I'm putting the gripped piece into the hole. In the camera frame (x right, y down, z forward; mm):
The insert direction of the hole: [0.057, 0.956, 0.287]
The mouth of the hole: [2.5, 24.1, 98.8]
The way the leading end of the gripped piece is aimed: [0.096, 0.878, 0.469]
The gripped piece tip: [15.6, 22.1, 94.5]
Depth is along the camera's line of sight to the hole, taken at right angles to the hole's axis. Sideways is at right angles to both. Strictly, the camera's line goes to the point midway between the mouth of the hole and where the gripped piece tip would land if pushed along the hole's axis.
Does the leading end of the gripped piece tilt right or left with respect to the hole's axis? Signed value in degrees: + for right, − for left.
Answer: 1
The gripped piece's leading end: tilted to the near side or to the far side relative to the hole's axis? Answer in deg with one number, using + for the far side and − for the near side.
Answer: 11
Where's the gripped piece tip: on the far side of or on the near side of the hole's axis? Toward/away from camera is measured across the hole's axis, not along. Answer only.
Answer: near side
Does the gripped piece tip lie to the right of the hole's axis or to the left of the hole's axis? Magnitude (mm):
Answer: right, 13.4 mm
